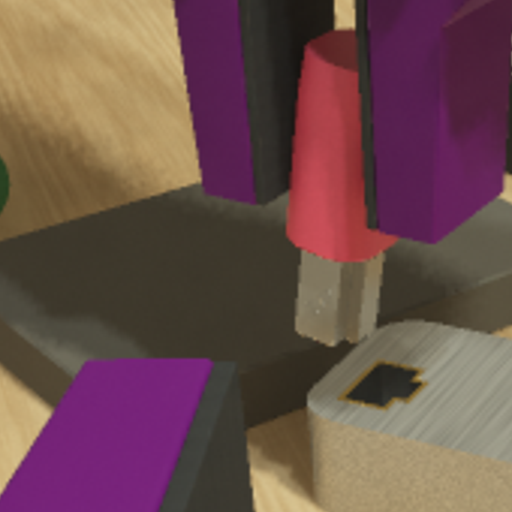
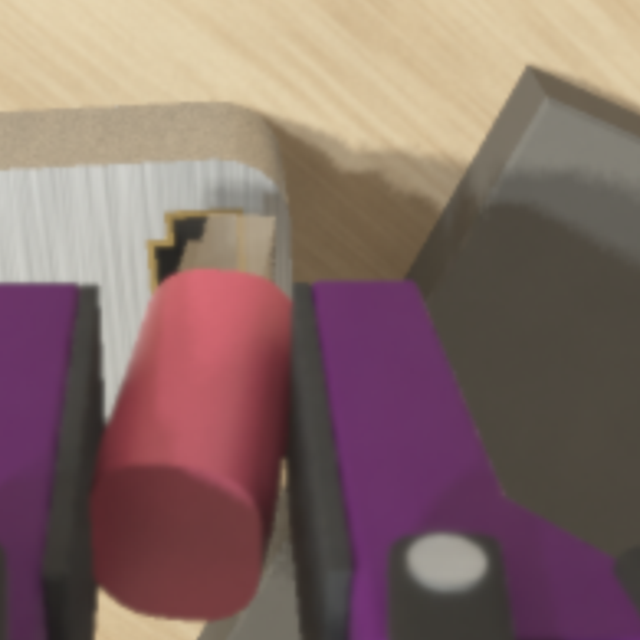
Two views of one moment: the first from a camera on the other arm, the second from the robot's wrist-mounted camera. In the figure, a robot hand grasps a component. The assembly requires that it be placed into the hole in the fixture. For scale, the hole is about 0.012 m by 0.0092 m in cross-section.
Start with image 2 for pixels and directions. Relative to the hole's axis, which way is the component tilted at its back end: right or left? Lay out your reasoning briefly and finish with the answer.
Leading end at x=242, y=264
30 mm back along its center line: x=199, y=440
If it were straight, that would be at x=253, y=426
The difference has a component of 54.0 px left
At about 11.93 px/mm, that's 54.0 / 11.93 = 4.5 mm
Its back end leans asin(4.5 / 30) = 9° that way, so its leading end points right
So: left
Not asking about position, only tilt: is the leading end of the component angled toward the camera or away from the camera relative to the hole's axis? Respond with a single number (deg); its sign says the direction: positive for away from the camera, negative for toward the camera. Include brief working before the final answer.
Leading end at x=242, y=264
30 mm back along its center line: x=199, y=440
If it were straight, that would be at x=253, y=426
The difference has a component of 14.7 px away from the camera
At about 9.95 px/mm, that's 14.7 / 9.95 = 1.5 mm
Its back end leans asin(1.5 / 30) = 3° that way, so its leading end points toward the camera
So: -3
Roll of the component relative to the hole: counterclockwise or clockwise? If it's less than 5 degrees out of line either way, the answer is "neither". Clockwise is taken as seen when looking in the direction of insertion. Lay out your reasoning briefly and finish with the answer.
Across its leading end, its midline runs from x=199, y=261 to x=285, y=267
Matched to the hole, that would run from x=199, y=263 to x=285, y=265
So it's rolled about 3° clockwise
So: neither
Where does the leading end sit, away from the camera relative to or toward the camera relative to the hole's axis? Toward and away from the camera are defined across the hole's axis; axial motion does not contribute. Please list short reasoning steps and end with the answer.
Image 2: leading end at x=242, y=264, hole at x=206, y=265
Image 1: leading end at x=334, y=325, hole at x=381, y=384
Let g be the gap along the axis, d the offset away from image 2's camera, and s the offset to the right in image 2
s ≈ 3.8 mm
In image 2 it looks -0.1 mm out along the axis: 0.45 g + 0.89 d - 0.02 s = -0.1
In image 1 it looks 9.2 mm out along the axis: 0.86 g + 0.44 d + 0.25 s = 9.2
Solving: g = 13.0 mm, d = -6.6 mm
So: toward
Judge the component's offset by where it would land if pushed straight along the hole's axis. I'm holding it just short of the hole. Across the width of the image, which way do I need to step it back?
To the left.
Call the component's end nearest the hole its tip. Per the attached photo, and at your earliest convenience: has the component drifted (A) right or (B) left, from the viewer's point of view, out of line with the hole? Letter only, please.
A
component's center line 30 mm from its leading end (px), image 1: x=353, y=141
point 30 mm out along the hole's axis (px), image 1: x=371, y=207
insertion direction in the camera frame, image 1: [-0.02, 0.84, 0.54]
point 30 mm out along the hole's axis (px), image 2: x=209, y=410
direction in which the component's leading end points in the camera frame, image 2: [0.14, -0.55, 0.82]
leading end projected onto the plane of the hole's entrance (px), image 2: x=239, y=211
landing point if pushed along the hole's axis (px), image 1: x=340, y=398
